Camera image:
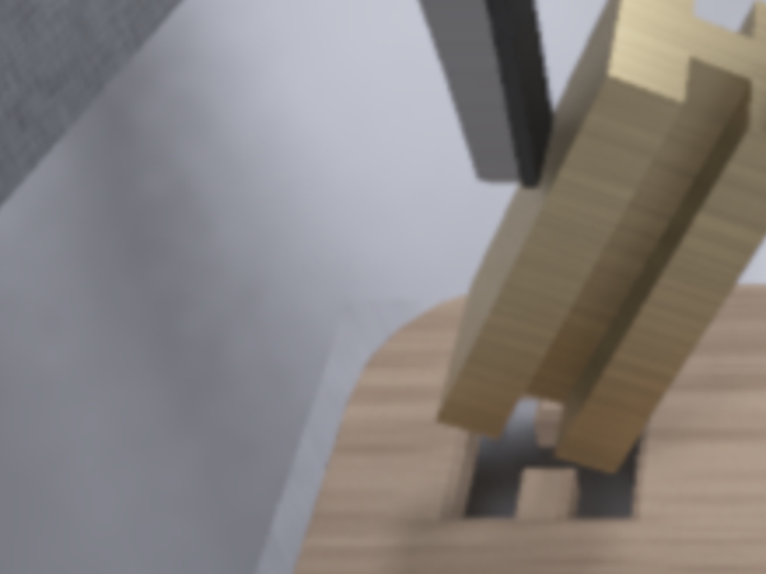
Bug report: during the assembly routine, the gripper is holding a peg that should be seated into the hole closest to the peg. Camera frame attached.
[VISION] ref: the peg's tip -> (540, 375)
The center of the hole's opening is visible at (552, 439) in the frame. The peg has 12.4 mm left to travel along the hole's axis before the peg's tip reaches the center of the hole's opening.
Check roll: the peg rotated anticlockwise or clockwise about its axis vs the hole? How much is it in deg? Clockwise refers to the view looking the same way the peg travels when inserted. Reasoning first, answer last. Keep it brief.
Across its tip, its midline runs from (453, 349) to (623, 401)
Matched to the hole, that would run from (453, 349) to (623, 401)
So it's rolled about 0°
=> 0°
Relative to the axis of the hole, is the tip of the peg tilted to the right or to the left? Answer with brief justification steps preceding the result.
Tip at (540, 375)
50 mm back along its center line: (707, 73)
If it were straight, that would be at (474, 40)
The difference has a component of 222.2 px to the right
At about 10.32 px/mm, that's 222.2 / 10.32 = 21.5 mm
Its top leans asin(21.5 / 50) = 25° that way, so its tip points to the left
=> Left
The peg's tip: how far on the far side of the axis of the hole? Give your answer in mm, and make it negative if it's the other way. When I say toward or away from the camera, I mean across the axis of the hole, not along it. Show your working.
Tip at (540, 375), hole at (552, 439)
Gap along the axis ≈ 12.4 mm
Pushed straight in, it lands at (552, 439)
Its miss has a component of 0.2 px nearer to the camera
Scale that way ≈ 6.42 px/mm
Offset = 0.2 / 6.42 = 0.0 mm
=> 0.0
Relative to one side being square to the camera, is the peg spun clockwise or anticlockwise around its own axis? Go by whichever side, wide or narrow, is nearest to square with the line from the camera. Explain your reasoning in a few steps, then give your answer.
Across its tip, its midline runs from (453, 349) to (623, 401)
Square to the camera, that would run from (460, 333) to (618, 417)
So it's rolled about 14° anticlockwise
=> Anticlockwise
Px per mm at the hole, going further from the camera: 6.4
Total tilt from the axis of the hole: 26°
